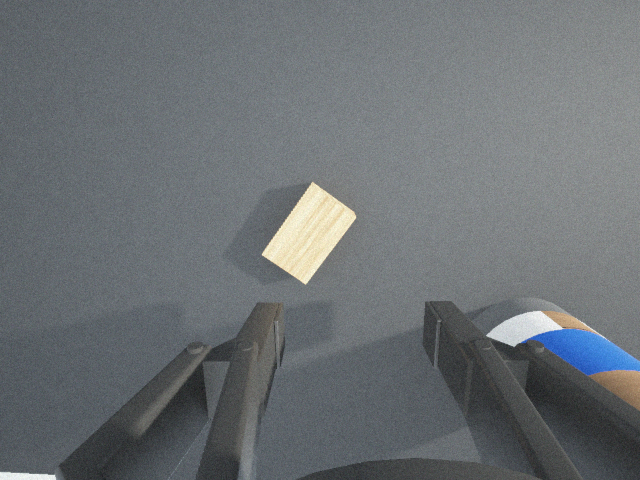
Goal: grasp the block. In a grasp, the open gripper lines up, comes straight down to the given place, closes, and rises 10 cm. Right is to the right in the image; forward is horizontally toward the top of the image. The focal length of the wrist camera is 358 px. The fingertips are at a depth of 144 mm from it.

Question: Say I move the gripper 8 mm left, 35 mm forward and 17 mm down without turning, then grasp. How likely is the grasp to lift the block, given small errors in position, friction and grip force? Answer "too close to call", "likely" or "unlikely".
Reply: too close to call

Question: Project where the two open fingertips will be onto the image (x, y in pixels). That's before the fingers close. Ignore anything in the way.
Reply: (268, 230) and (400, 229)
